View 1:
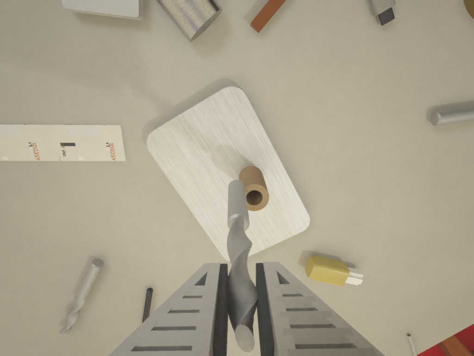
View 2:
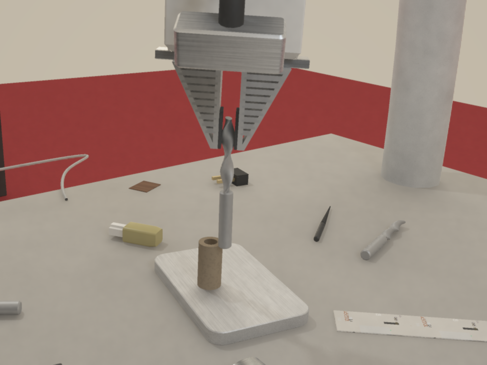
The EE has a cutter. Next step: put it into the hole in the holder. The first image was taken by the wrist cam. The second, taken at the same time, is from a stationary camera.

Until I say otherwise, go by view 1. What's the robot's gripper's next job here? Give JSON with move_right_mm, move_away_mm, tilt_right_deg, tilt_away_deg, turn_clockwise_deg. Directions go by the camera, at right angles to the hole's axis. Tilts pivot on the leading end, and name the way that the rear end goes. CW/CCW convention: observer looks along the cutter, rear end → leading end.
{"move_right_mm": 10.0, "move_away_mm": 8.4, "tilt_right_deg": -1, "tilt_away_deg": 0, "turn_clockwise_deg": 0}
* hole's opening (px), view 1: x=254, y=197
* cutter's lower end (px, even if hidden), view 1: x=236, y=186
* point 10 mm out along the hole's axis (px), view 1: x=255, y=205
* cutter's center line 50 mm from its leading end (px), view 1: x=239, y=234
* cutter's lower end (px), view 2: x=224, y=246
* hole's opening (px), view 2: x=210, y=241
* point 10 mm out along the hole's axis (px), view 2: x=211, y=229
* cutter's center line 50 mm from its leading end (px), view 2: x=226, y=181
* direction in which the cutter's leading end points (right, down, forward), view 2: [-0.04, 0.94, 0.33]
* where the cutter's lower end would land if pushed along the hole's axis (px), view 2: x=224, y=246
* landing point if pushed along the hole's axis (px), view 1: x=236, y=186
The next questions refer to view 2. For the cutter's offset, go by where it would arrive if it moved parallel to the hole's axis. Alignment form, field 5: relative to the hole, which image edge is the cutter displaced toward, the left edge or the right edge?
Right edge
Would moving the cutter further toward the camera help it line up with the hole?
No
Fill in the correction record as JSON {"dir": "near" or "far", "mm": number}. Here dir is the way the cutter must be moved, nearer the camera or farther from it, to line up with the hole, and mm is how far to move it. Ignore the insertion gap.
{"dir": "far", "mm": 8.0}
